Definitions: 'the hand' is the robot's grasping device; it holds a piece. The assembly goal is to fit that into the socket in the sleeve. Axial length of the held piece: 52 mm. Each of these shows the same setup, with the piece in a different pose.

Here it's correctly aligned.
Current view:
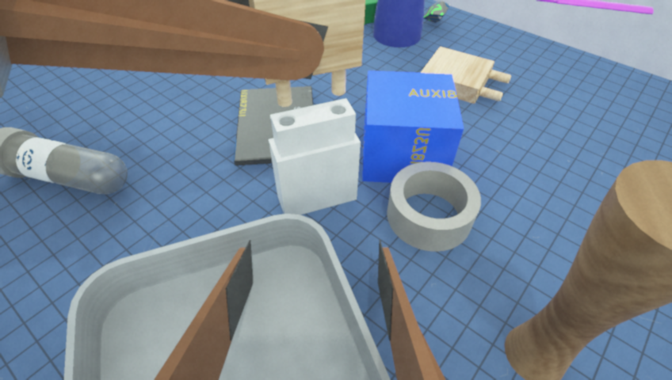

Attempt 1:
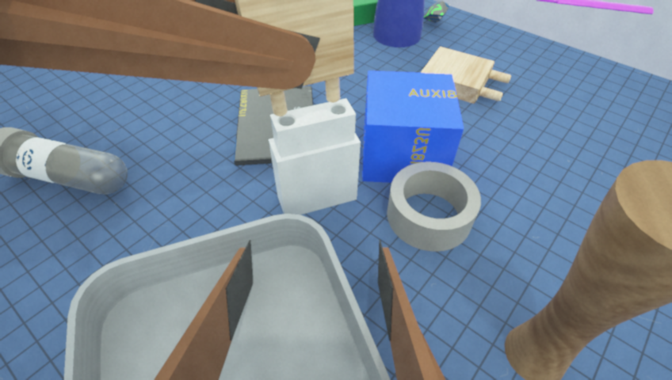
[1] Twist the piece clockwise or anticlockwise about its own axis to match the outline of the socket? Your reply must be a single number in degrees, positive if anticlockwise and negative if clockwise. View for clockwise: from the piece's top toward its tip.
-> 0
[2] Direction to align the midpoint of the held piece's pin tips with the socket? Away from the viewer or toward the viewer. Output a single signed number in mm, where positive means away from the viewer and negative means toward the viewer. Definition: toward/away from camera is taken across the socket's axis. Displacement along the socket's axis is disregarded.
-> 0.7
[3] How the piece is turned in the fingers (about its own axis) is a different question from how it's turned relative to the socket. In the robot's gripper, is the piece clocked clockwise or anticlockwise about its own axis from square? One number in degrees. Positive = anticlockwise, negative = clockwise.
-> 0
